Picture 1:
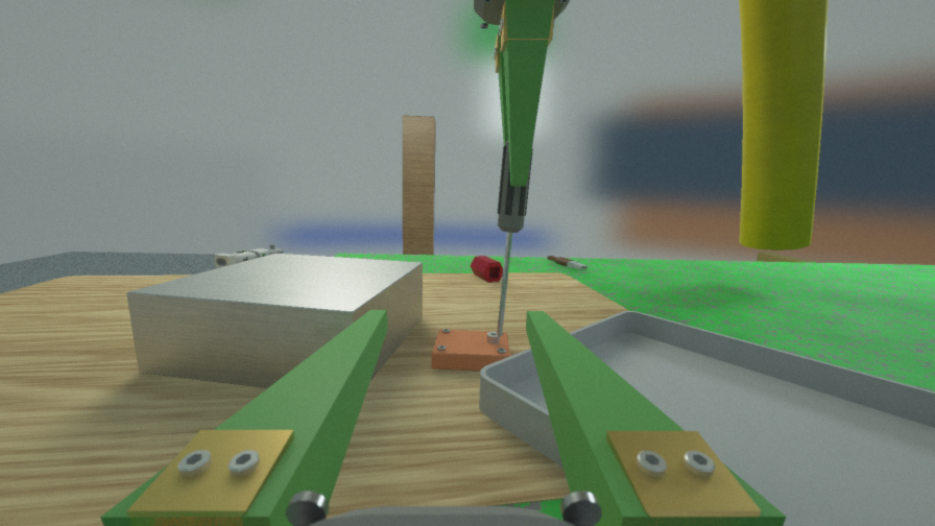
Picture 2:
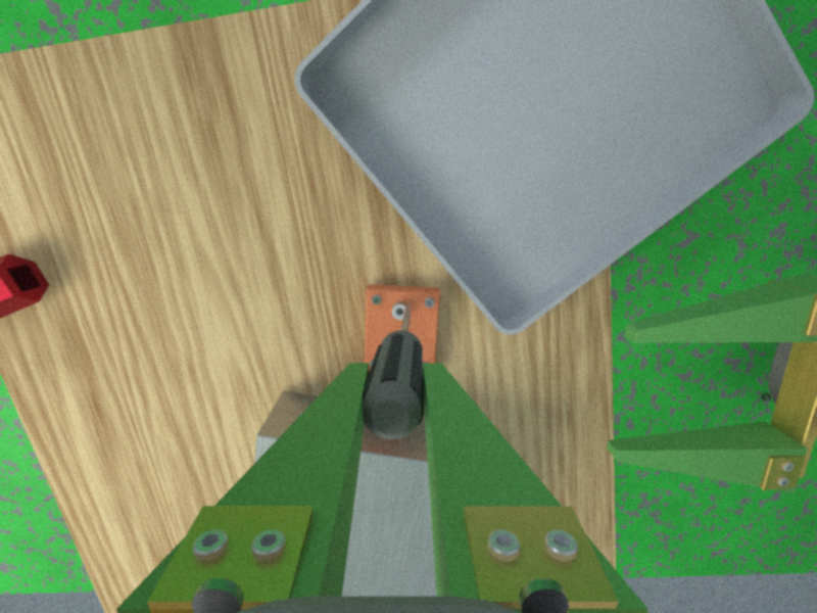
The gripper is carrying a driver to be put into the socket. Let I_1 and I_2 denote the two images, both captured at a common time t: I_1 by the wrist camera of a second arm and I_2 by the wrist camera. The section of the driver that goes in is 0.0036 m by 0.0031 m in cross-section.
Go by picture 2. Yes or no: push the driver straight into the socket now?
No. Swing the driver's rear end 3 degrees away from the camera, pivoting on its tip. Turn it 2 degrees clockwise, as seen from its rear end. Shift the driver 4.3 mm left and 3.6 mm away from the camera. Then push it straight in.
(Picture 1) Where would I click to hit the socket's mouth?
(493, 334)
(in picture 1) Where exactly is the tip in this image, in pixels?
(499, 335)
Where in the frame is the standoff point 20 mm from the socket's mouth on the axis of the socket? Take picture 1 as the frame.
(494, 304)
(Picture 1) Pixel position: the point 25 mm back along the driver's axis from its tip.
(503, 297)
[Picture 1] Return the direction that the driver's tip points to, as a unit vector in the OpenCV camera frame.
[-0.08, 0.98, 0.17]
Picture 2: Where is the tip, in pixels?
(408, 306)
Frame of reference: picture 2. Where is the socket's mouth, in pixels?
(399, 312)
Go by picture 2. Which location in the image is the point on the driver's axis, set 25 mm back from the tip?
(406, 319)
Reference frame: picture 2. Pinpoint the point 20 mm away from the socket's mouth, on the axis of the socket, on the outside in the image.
(398, 324)
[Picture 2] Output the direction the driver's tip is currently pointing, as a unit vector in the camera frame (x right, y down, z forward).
[0.04, -0.23, 0.97]
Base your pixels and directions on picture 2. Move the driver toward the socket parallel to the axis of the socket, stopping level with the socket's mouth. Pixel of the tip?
(408, 305)
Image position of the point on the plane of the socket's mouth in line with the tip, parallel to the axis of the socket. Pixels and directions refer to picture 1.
(499, 336)
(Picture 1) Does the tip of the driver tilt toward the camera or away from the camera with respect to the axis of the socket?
Toward
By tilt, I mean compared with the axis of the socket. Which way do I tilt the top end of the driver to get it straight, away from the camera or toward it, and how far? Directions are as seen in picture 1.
Toward the camera, 2 degrees
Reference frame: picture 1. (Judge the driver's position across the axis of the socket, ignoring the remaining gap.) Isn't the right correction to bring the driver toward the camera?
No
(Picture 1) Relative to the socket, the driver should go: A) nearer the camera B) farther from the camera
B
